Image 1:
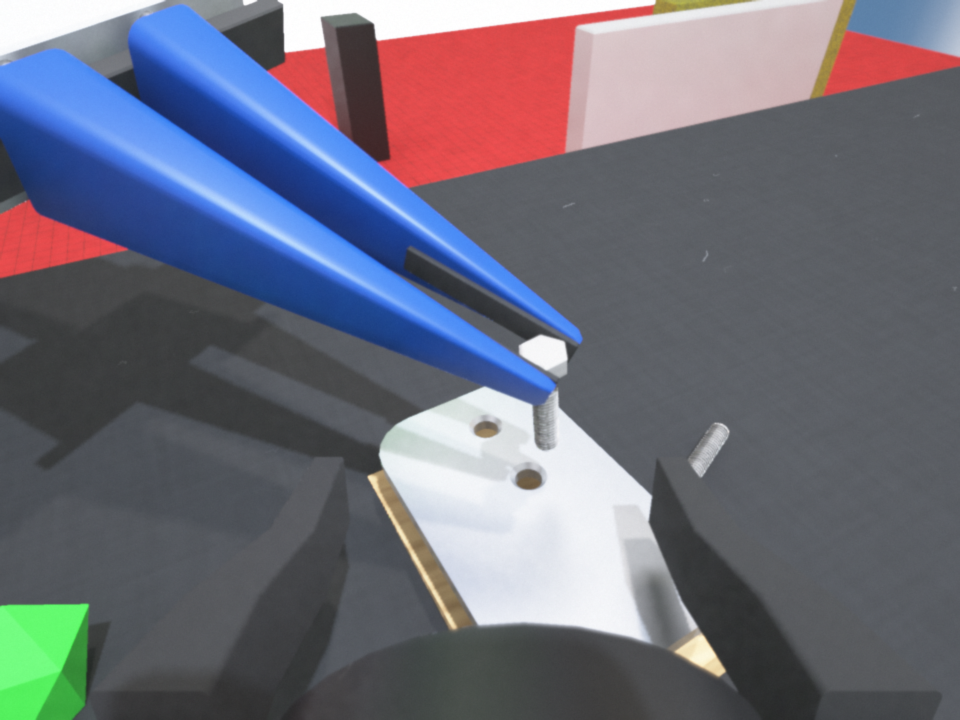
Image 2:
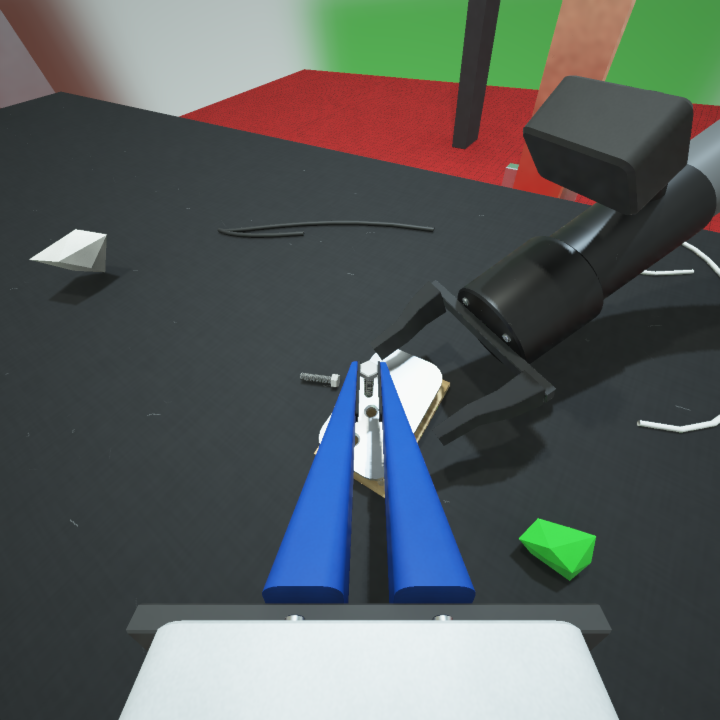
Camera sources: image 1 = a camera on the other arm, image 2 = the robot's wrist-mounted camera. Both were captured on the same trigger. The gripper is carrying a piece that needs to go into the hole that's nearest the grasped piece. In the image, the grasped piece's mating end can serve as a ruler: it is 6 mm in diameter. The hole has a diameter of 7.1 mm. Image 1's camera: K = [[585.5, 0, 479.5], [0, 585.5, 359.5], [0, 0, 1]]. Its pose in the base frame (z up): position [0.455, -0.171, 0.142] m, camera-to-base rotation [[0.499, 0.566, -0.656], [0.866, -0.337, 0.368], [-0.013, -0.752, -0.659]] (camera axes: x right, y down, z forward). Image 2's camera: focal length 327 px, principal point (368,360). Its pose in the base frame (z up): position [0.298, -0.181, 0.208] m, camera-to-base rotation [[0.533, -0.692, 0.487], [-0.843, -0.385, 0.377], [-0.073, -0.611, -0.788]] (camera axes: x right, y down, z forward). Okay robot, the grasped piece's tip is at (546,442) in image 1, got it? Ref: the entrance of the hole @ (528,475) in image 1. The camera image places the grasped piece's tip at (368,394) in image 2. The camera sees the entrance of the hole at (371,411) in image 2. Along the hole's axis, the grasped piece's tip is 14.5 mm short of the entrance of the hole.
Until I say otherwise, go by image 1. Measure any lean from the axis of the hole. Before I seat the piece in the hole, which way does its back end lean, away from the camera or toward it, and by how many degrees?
Toward the camera, by 6 degrees.
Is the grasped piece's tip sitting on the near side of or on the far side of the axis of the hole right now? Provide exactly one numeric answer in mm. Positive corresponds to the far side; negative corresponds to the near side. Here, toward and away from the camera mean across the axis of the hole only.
-2
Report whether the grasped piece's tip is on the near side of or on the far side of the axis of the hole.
Near side
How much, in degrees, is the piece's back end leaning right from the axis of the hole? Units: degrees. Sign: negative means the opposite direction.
-3
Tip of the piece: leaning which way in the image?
Right
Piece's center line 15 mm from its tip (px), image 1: (544,399)
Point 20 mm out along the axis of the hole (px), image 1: (528,418)
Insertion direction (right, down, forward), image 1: [0.05, 0.79, 0.60]
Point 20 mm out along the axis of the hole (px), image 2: (367,396)
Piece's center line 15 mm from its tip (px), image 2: (368,381)
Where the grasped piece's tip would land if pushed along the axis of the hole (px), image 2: (371,404)
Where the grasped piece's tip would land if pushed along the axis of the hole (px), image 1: (545,482)
